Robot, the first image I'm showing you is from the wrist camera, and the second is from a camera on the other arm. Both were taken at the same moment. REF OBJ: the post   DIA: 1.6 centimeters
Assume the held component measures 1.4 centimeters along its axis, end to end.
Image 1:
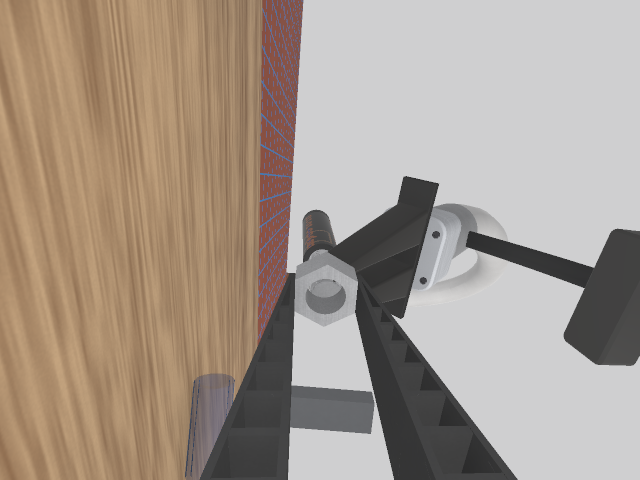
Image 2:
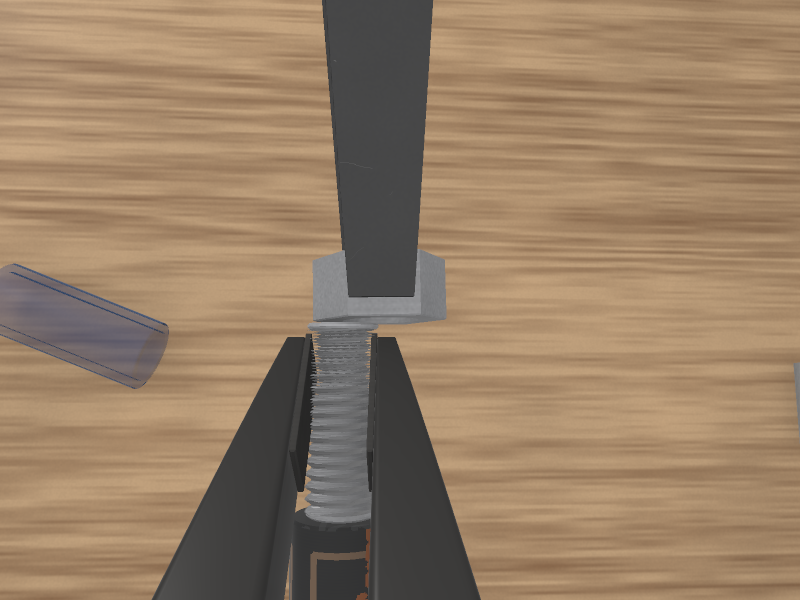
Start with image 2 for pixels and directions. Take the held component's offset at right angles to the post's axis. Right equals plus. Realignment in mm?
-8.2 mm
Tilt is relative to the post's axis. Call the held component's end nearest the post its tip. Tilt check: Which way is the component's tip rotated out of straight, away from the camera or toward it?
The tip is rotated 2° toward the camera.
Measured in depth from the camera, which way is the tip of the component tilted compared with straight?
Toward the camera
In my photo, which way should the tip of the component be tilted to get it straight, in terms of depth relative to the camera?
Away from the camera
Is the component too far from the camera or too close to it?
Too far from the camera, by 1.8 mm.
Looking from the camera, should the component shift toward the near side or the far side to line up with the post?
Near side
